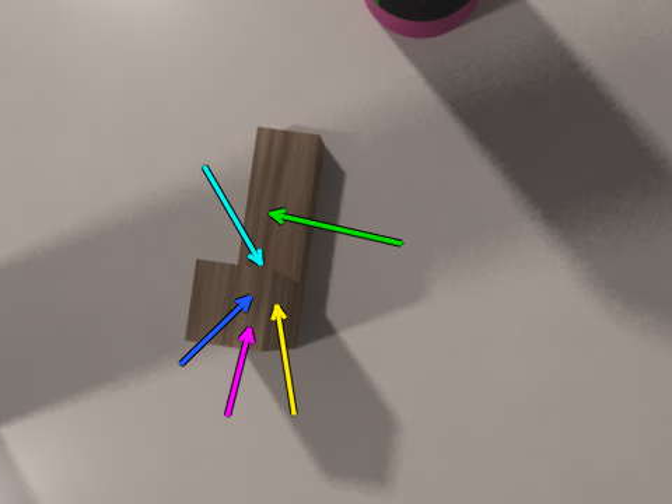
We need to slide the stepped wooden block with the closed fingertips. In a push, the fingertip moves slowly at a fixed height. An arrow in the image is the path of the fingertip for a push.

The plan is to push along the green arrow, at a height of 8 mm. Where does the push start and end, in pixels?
From (400, 243) to (271, 213)

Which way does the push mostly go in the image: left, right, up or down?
left

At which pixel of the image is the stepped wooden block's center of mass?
(262, 273)

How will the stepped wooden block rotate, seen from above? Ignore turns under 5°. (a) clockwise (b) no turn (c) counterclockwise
c
